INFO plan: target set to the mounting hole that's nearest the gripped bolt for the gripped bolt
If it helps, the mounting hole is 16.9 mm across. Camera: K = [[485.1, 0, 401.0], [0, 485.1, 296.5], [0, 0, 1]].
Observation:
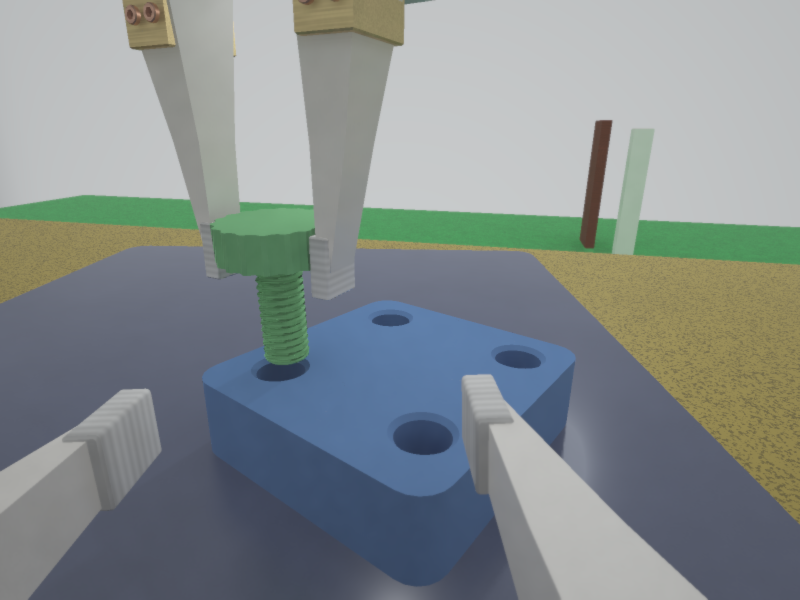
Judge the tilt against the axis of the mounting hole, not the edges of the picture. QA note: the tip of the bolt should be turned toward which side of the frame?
Left

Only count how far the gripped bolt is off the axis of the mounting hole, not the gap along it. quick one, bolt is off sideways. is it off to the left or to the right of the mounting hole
to the right

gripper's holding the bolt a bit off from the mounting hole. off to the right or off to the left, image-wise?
to the right

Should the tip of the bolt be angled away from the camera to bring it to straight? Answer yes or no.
no

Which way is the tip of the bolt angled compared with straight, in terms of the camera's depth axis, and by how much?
Away from the camera, 3°

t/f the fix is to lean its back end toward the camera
false

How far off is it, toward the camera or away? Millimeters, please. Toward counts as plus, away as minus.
-3.2 mm

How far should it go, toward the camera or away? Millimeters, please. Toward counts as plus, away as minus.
+3.2 mm
